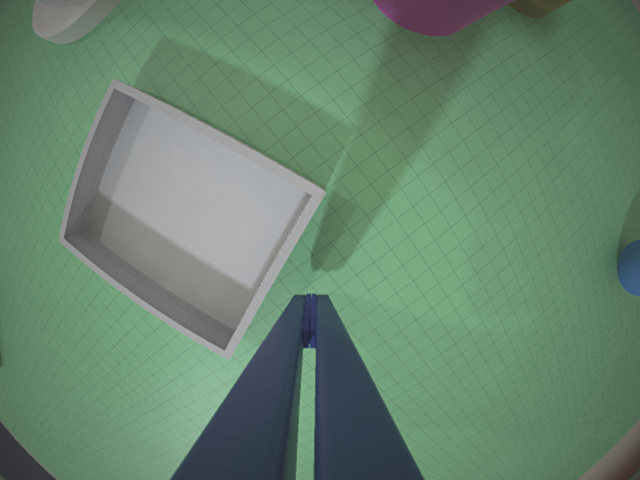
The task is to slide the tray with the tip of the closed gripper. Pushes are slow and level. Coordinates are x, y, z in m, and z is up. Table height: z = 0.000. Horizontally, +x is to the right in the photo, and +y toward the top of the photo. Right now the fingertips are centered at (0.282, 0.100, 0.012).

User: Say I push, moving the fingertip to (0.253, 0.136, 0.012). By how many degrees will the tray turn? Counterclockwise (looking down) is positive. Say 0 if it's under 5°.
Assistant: 12

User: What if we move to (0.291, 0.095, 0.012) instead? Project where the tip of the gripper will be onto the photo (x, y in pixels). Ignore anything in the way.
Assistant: (331, 309)

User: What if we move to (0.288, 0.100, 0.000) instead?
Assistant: (324, 291)
